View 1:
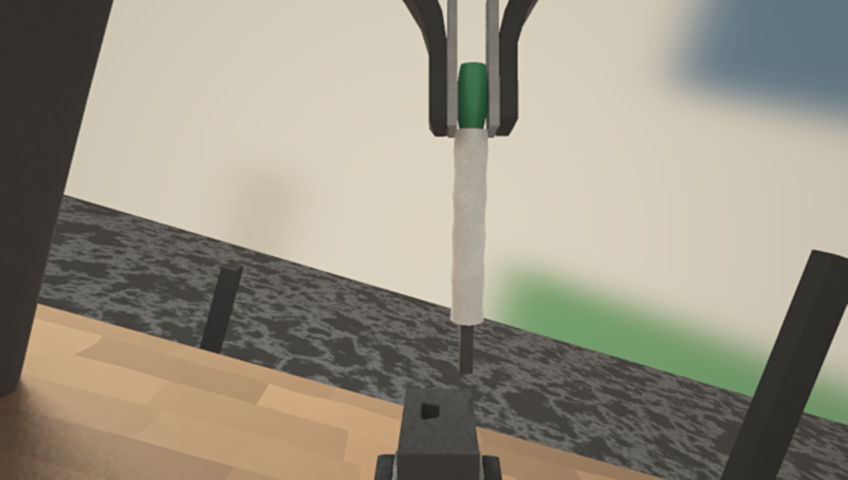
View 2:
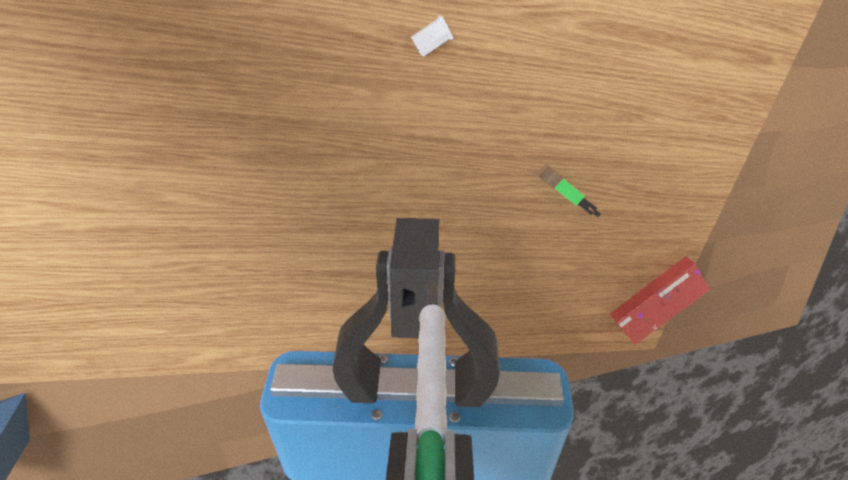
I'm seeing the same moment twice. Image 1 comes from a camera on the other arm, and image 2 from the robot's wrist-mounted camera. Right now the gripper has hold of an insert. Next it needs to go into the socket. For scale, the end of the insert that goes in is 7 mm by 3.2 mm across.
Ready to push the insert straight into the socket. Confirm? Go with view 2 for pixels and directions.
No. Move the insert 7.7 mm left and 8.5 mm to the far side. Then push it straight in.
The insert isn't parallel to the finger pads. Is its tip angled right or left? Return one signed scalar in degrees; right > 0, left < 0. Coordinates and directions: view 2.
-1
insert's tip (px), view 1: (465, 369)
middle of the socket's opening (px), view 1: (430, 410)
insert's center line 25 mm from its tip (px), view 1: (468, 264)
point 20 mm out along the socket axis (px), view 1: (430, 322)
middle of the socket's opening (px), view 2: (408, 298)
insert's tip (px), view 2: (432, 291)
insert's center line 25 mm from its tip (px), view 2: (432, 348)
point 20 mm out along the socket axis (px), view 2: (404, 340)
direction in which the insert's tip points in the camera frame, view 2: [0.02, -0.55, 0.83]
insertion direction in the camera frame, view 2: [0.03, -0.55, 0.83]
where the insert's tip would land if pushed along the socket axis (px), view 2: (433, 279)
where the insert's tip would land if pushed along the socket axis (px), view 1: (465, 395)
